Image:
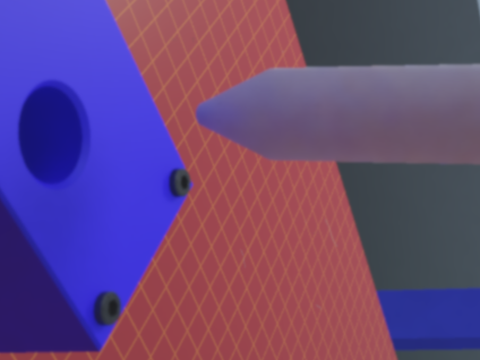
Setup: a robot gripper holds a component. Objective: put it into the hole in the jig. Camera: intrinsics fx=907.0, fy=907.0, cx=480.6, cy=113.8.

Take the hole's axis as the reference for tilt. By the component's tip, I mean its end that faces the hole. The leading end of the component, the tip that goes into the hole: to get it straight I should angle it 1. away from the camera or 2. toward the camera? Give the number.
2
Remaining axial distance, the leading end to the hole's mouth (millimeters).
20 mm
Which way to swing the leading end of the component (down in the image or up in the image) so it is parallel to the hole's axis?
down
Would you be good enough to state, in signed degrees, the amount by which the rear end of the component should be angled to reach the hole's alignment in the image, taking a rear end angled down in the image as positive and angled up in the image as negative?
-3°
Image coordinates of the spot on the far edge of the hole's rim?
[87, 132]
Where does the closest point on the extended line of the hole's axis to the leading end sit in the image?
[161, 127]
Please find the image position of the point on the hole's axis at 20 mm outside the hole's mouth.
[161, 127]
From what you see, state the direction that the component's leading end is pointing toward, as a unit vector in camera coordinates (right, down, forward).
[-0.96, 0.00, 0.29]
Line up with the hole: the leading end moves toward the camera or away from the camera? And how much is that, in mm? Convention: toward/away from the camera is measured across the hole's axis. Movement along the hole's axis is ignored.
14 mm toward
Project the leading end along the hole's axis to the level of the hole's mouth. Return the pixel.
[105, 121]
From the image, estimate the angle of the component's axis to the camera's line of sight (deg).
56
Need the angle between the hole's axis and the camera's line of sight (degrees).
53
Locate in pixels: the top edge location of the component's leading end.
[202, 103]
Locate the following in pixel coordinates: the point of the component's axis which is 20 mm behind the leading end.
[299, 114]
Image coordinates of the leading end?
[202, 114]
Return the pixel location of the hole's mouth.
[56, 134]
